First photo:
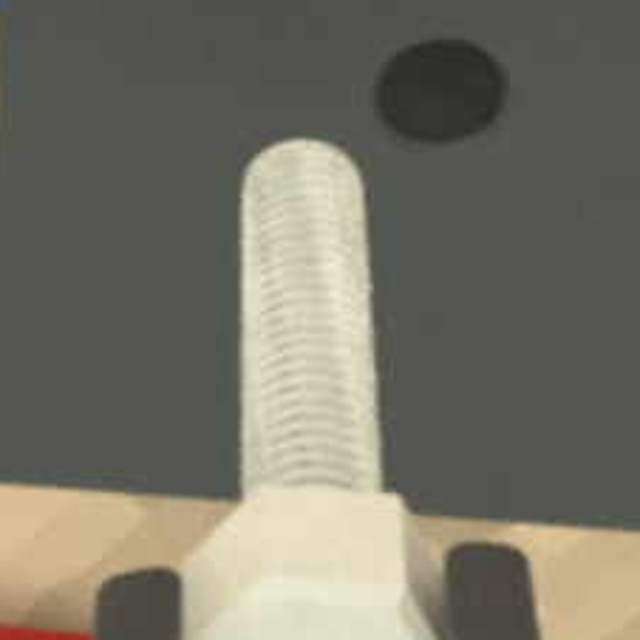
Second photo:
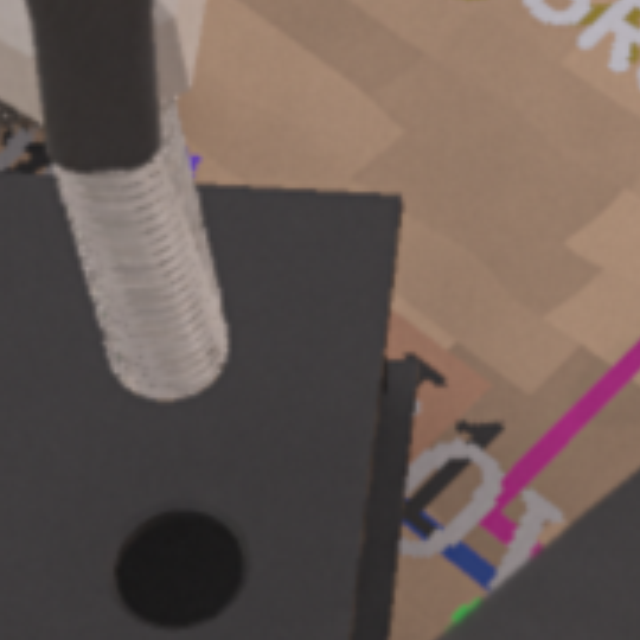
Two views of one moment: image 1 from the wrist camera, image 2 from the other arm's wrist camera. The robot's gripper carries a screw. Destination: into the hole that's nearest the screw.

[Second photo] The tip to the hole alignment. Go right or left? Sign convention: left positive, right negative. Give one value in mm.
4.9
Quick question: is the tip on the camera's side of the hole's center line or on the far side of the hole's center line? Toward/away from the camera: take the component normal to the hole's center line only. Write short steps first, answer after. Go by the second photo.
The second photo: tip at (170, 351), hole at (177, 563)
The first photo: tip at (302, 186), hole at (441, 97)
Let g be the gap along the axis, d the offset away from the second photo's camera, and s the offset to the right in the second photo
s ≈ 4.9 mm
In the second photo it looks 20.6 mm out along the axis: 0.46 g + 0.89 d - 0.02 s = 20.6
In the first photo it looks 7.1 mm out along the axis: 0.57 g + 0.08 d - 0.82 s = 7.1
Solving: g = 17.5 mm, d = 14.2 mm
Final answer: Far side
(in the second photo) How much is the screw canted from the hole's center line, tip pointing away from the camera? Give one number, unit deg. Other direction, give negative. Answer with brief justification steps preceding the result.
If it were straight, the screw would be seen about 32° from end-on
It's seen about 32° from end-on
Its rear end leans 32 - 32 = 0°
Final answer: 0
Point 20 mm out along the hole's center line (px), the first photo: (454, 211)
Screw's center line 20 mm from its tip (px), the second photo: (142, 242)
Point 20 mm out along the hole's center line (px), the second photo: (151, 472)
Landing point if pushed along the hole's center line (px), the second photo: (191, 434)
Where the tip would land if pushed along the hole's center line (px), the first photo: (299, 87)
